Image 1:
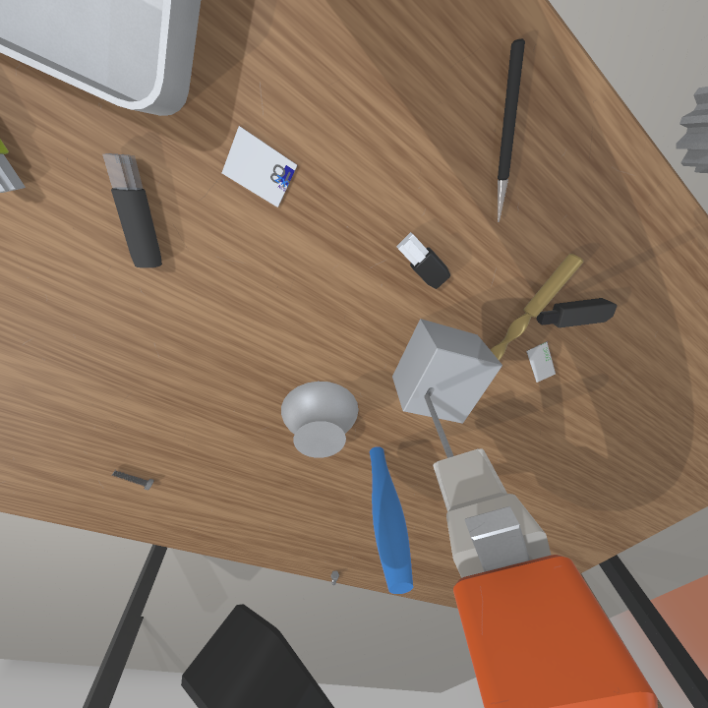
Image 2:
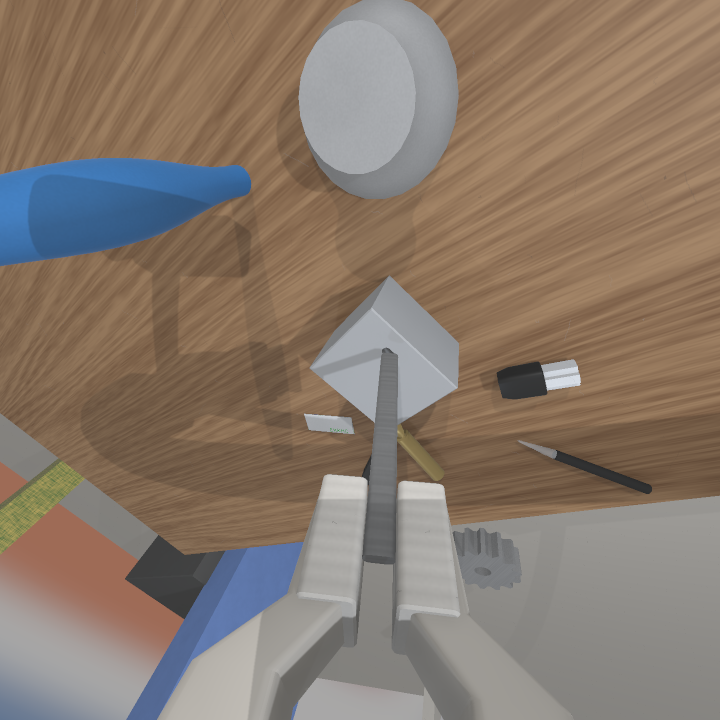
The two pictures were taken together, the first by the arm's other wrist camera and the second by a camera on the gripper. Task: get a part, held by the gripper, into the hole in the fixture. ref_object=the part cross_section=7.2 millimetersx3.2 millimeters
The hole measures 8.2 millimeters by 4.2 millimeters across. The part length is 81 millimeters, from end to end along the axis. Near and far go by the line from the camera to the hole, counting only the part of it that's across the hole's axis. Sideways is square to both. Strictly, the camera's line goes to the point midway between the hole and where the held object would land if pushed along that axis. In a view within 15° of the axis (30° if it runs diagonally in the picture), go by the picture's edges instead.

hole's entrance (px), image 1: (429, 392)
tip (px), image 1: (427, 398)
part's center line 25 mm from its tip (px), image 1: (436, 422)
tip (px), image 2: (389, 356)
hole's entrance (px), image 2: (389, 354)
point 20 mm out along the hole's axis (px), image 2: (380, 381)
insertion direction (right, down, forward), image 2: [0.25, -0.54, 0.80]
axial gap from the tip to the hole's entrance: 5.9 mm
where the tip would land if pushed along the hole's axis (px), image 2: (392, 349)
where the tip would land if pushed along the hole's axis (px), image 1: (425, 392)

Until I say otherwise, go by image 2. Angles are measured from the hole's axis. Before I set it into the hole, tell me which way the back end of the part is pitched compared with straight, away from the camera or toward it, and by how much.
Toward the camera by 3°

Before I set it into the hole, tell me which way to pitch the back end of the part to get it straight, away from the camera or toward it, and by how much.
Away from the camera by 3°

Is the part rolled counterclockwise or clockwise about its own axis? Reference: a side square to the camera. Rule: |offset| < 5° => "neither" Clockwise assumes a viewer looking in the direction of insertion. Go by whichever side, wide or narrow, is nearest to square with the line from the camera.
neither

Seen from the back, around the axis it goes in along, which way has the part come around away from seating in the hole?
Counterclockwise

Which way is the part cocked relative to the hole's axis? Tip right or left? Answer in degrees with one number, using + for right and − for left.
-8

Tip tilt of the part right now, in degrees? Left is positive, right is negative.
+8°

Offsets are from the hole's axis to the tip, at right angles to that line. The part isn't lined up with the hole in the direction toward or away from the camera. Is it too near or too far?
Too near

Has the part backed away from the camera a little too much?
No
